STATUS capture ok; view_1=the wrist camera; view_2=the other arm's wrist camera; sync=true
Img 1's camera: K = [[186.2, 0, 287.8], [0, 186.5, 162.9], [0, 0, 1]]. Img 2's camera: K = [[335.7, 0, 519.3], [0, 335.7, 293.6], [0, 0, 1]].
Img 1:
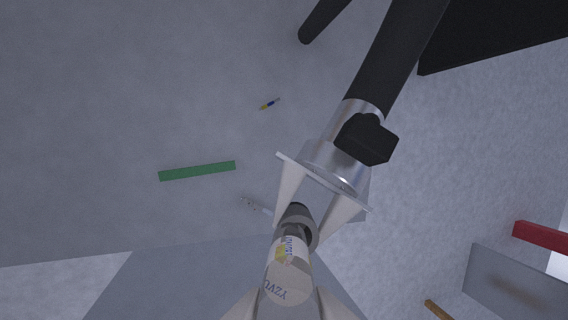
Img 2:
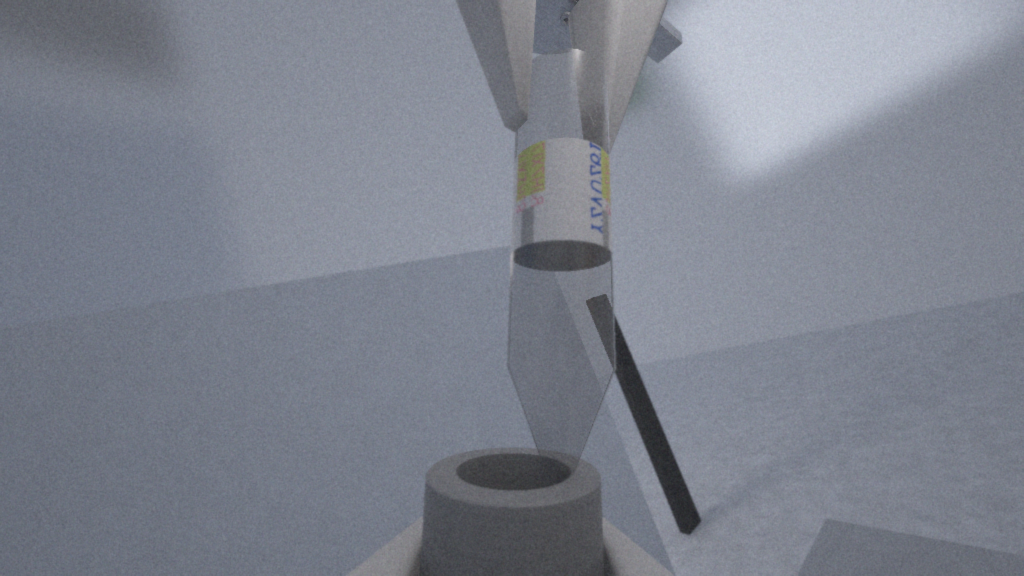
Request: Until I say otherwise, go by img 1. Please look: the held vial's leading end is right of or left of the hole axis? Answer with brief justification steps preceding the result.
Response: Tip at (289,228), hole at (297,237)
Gap along the axis ≈ 0.2 mm
Pushed straight in, it lands at (289,228)
Its miss has a component of 7.2 px left
Scale that way ≈ 1.06 px/mm
Offset = 7.2 / 1.06 = 6.8 mm
Answer: Left
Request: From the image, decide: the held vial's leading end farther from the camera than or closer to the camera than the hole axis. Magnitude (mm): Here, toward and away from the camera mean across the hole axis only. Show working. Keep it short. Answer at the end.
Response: Img 1: tip at (289,228), hole at (297,237)
Img 2: tip at (559,472), hole at (513,468)
Let g be the gap along the axis, d the offset away from img 1's camera, and s the offset to the right in img 1
s ≈ -6.8 mm
In img 1 it looks -8.5 mm out along the axis: 0.37 g + 0.93 d + 0.05 s = -8.5
In img 2 it looks -0.6 mm out along the axis: 0.96 g + 0.23 d - 0.17 s = -0.6
Solving: g = 0.3 mm, d = -8.9 mm
Answer: Closer, 8.9 mm
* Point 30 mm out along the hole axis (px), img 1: (299,252)
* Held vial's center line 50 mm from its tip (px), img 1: (289,254)
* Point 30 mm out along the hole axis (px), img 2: (515,343)
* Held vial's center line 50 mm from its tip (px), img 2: (560,266)
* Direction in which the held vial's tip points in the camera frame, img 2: [-0.03, 0.98, -0.20]
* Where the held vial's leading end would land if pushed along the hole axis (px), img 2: (559,473)
